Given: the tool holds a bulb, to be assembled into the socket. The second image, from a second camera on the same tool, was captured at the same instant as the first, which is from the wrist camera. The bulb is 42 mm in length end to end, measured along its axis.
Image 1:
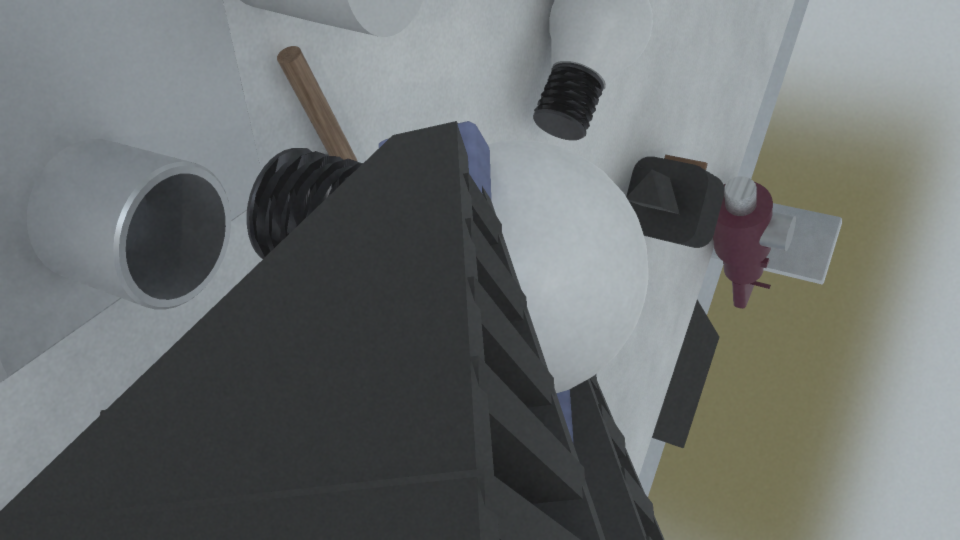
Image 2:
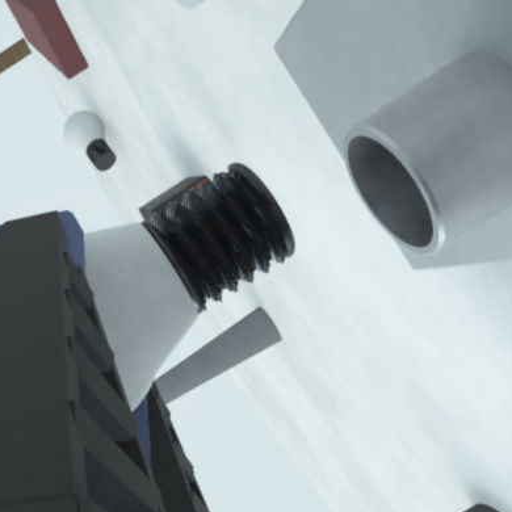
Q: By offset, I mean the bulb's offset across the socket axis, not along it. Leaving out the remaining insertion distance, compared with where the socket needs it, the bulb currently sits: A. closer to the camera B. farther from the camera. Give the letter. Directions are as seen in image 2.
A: B

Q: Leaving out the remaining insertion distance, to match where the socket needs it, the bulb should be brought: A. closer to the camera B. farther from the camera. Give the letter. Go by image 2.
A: A

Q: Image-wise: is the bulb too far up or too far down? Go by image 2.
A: Too far up
